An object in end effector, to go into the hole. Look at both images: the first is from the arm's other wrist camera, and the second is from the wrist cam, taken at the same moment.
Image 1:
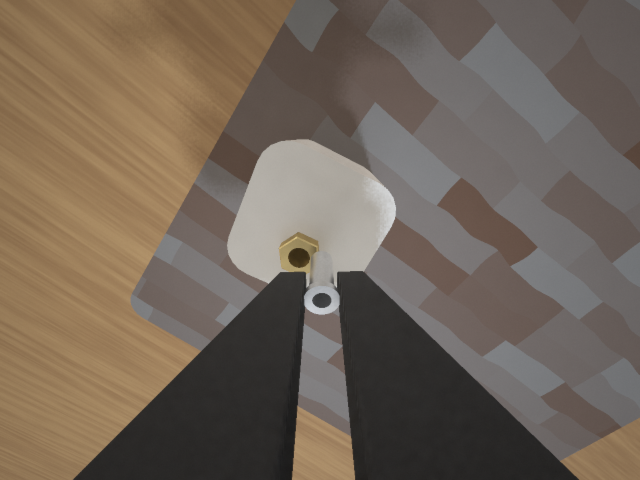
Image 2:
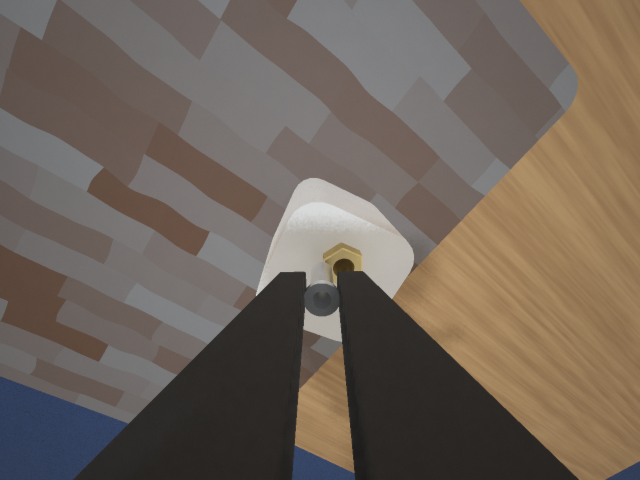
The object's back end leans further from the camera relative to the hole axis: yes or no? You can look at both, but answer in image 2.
no
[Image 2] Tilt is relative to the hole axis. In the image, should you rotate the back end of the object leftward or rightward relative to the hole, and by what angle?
Rightward, 2°
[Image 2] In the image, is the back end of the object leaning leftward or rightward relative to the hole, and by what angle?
Leftward, 2°
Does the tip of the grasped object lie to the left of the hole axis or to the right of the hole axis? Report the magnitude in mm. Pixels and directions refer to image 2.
7.6 mm left
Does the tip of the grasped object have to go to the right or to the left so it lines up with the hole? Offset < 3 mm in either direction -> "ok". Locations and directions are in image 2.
right
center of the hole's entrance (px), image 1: (298, 257)
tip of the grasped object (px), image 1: (321, 260)
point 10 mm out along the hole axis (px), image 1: (294, 271)
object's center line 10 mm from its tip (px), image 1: (321, 278)
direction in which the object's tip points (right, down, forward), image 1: [0.00, -0.47, 0.88]
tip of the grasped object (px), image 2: (321, 272)
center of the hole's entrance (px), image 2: (343, 268)
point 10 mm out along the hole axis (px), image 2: (347, 283)
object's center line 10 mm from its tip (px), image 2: (321, 284)
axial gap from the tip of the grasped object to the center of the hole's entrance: 2.0 mm
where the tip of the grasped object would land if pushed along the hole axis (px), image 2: (321, 269)
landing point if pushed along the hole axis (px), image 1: (321, 257)
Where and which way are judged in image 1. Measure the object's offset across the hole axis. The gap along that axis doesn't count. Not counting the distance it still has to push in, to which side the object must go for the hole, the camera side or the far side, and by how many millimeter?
To the far side, 1.6 mm.
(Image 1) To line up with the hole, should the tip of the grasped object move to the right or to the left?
left
